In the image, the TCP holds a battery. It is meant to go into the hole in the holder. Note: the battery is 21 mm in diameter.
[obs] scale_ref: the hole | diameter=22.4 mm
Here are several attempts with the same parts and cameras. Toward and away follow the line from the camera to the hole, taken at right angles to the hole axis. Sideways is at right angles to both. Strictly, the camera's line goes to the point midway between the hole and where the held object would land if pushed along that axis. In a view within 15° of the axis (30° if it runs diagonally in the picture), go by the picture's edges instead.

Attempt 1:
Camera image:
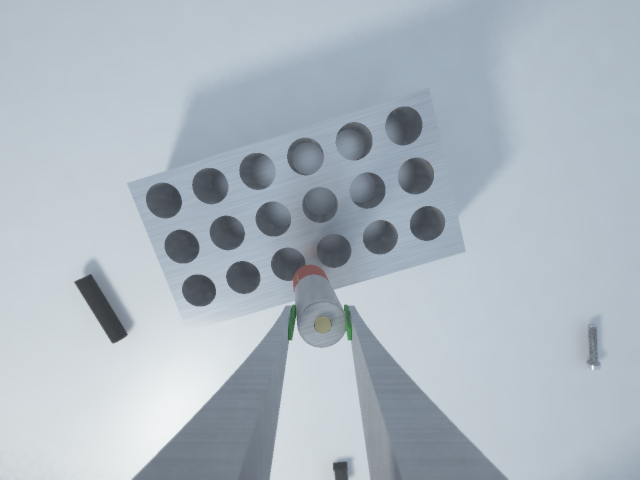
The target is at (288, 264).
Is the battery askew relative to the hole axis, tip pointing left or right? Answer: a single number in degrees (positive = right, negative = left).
-5.1
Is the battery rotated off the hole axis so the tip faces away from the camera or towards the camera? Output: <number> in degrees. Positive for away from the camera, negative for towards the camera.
4.7
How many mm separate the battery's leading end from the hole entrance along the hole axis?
13 mm

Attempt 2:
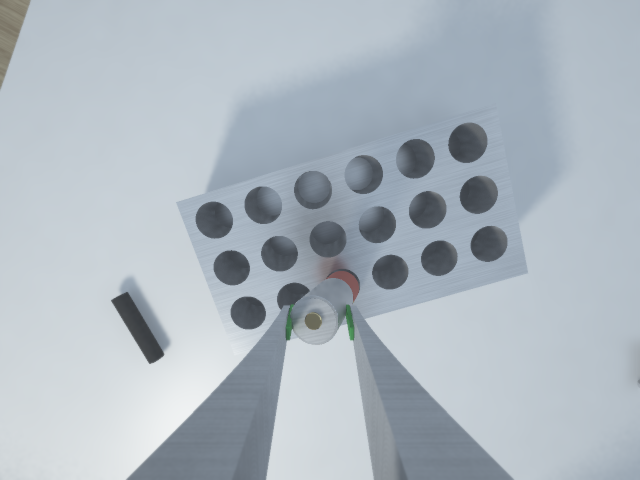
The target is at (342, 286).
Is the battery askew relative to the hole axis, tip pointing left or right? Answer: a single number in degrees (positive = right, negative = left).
11.5
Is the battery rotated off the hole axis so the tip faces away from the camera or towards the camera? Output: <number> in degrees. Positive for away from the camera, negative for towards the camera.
10.3
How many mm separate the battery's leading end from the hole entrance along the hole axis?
3 mm

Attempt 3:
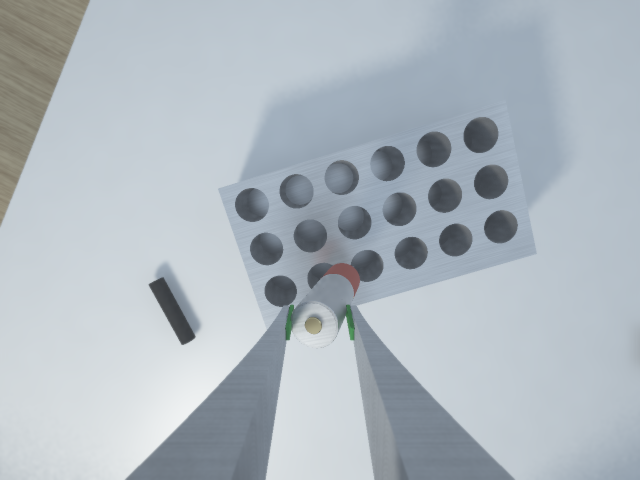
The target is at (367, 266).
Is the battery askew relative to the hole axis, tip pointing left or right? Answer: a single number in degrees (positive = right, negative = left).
12.6
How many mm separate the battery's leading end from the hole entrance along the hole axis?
24 mm

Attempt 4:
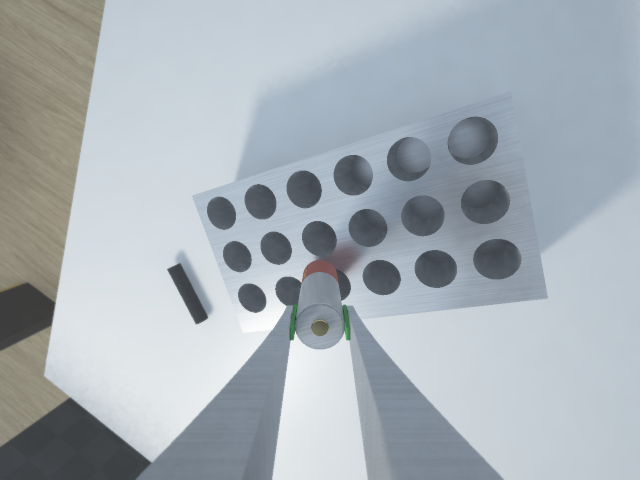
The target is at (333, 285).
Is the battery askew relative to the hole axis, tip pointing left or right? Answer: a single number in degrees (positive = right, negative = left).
-19.3
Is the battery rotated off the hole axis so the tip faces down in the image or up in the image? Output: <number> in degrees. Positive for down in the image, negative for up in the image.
6.3
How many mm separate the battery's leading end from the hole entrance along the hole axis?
4 mm

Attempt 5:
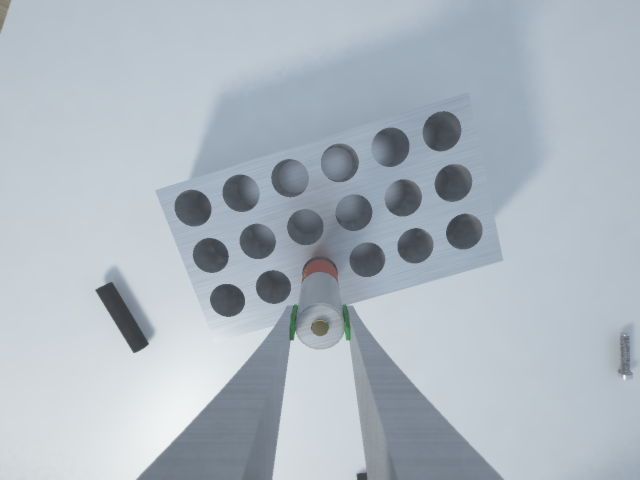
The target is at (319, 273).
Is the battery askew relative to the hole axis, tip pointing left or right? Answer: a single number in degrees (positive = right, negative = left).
0.0
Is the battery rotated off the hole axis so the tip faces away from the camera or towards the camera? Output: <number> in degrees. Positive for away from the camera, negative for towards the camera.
0.0
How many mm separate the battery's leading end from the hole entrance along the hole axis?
5 mm

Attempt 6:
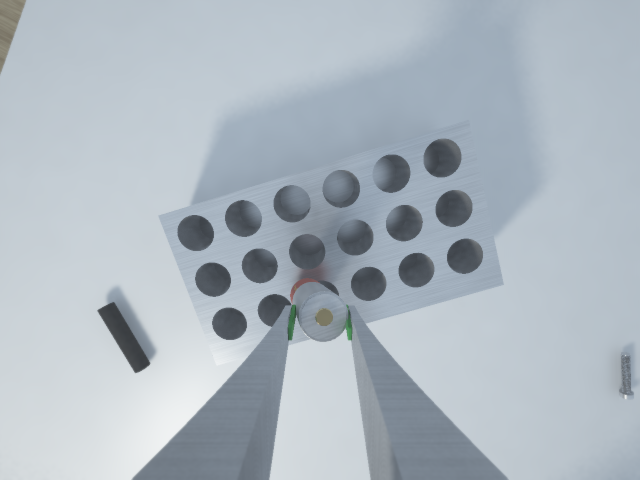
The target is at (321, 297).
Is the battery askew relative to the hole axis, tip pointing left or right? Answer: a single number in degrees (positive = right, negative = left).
-7.2
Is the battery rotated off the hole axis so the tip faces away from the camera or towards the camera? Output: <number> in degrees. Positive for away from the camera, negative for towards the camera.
12.8
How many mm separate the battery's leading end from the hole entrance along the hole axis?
5 mm

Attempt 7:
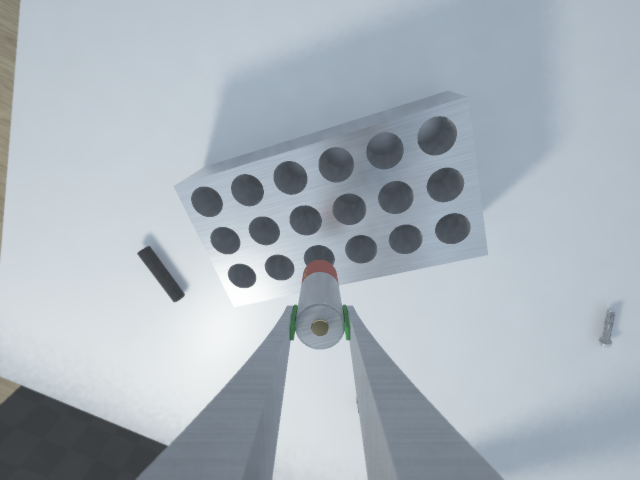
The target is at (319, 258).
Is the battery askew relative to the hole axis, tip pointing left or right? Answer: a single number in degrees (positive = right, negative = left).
-3.2
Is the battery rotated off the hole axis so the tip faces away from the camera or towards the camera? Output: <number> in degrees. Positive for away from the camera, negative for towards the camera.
16.0
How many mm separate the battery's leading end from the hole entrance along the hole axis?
35 mm

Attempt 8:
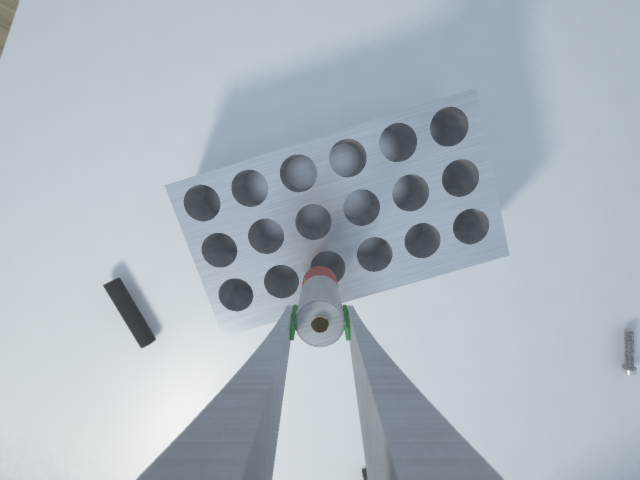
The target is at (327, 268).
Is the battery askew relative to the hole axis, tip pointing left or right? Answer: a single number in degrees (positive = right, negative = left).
-0.2
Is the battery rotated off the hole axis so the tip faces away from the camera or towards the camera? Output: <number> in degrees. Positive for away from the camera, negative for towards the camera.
4.5
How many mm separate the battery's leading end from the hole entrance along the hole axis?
8 mm
